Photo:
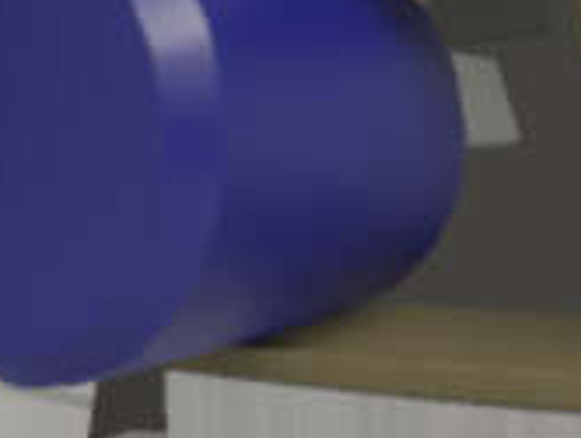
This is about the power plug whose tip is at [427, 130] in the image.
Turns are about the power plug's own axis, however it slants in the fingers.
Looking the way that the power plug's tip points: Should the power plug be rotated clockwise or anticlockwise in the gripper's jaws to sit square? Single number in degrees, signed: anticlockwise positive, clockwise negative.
-18

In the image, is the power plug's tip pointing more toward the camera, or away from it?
Away

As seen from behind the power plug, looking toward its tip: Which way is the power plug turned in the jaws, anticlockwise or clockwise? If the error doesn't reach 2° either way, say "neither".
Anticlockwise

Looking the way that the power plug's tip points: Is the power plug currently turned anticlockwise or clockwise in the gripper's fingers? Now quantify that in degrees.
18° anticlockwise
